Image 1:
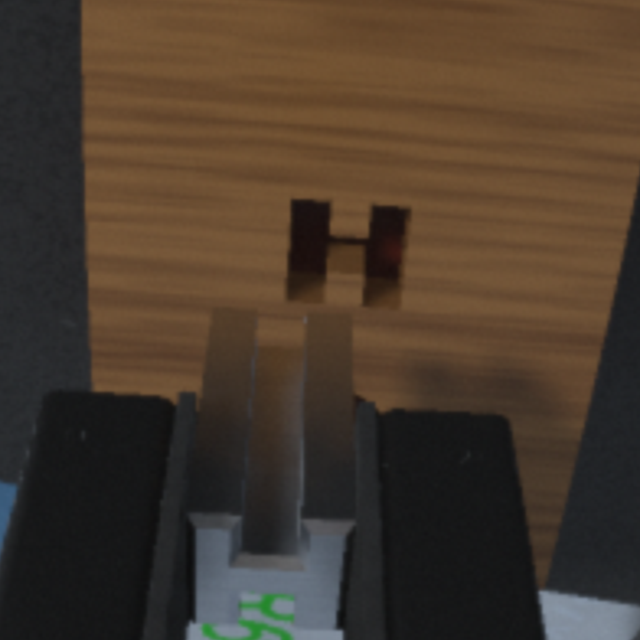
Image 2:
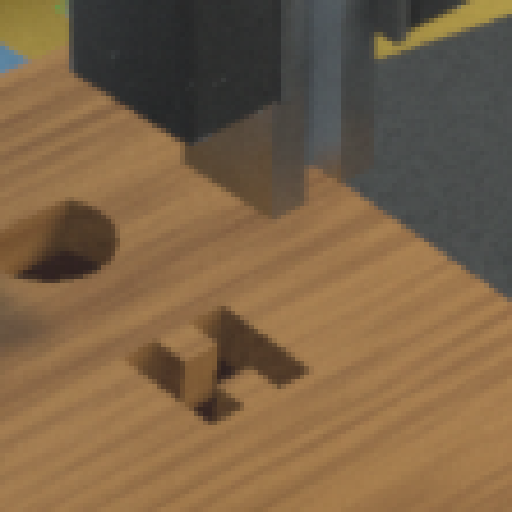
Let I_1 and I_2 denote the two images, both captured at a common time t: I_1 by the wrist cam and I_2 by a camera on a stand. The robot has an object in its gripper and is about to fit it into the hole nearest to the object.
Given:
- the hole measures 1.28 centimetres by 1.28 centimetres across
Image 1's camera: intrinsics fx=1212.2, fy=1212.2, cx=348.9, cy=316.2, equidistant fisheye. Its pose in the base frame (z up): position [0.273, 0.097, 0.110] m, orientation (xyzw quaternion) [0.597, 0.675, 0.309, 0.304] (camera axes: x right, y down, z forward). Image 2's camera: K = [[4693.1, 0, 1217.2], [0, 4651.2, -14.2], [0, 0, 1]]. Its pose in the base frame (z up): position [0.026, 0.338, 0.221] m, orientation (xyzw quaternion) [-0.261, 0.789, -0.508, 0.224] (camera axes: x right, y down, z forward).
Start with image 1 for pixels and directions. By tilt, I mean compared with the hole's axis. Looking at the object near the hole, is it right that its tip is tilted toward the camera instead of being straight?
Yes
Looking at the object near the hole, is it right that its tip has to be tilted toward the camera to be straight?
No
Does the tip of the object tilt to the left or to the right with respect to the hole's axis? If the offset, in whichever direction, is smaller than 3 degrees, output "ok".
ok
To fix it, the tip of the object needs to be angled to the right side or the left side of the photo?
It needs to be angled to the right side.
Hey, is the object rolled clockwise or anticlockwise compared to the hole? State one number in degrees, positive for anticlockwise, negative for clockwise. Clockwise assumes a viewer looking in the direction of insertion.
0
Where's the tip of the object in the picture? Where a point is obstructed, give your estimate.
x=279, y=360
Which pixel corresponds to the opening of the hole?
x=347, y=255
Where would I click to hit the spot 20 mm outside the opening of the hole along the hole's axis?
x=343, y=359
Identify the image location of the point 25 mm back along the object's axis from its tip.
x=269, y=557
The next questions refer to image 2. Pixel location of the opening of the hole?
x=217, y=364
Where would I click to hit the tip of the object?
x=278, y=171
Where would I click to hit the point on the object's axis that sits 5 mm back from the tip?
x=277, y=128
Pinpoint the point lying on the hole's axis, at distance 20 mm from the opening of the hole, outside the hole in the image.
x=230, y=202
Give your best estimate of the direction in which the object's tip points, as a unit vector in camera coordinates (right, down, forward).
[-0.11, 0.83, 0.55]
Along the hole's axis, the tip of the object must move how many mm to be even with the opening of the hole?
20.8 mm
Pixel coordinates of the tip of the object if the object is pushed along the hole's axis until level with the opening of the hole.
x=263, y=338
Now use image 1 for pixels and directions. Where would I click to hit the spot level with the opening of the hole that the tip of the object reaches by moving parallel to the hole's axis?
x=291, y=252
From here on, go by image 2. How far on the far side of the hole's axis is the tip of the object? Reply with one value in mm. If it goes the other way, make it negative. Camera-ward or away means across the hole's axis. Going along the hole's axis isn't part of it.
+4.3
